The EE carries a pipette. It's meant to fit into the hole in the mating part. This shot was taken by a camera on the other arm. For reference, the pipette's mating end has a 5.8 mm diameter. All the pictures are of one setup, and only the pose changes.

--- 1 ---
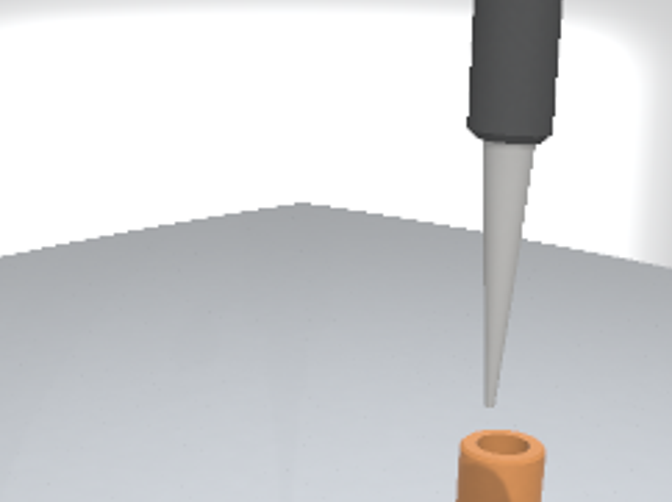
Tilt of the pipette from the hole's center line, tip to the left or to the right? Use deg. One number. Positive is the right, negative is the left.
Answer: 0

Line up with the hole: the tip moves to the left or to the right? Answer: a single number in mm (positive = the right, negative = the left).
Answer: 1.9
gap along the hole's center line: 4.3 mm

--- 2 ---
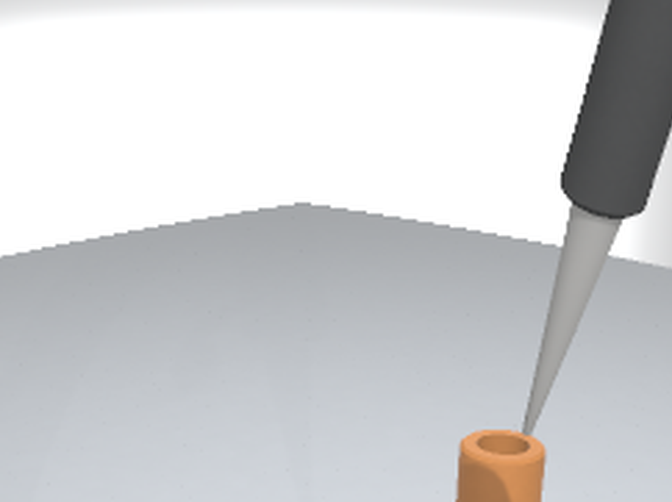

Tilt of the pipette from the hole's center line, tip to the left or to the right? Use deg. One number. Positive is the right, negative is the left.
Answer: -10

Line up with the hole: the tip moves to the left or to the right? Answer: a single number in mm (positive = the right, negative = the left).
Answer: -2.6
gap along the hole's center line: 0.6 mm

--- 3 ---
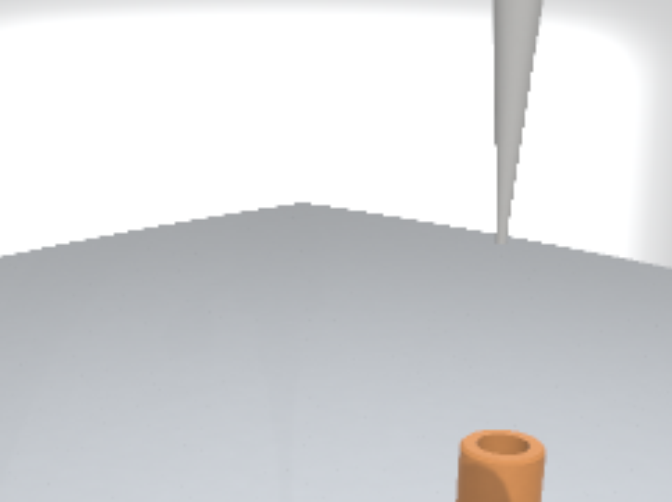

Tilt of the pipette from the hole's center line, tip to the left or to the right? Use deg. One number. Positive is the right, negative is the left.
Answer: -1

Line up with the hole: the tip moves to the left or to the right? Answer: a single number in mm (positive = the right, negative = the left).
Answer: 1.9
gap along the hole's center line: 22.9 mm
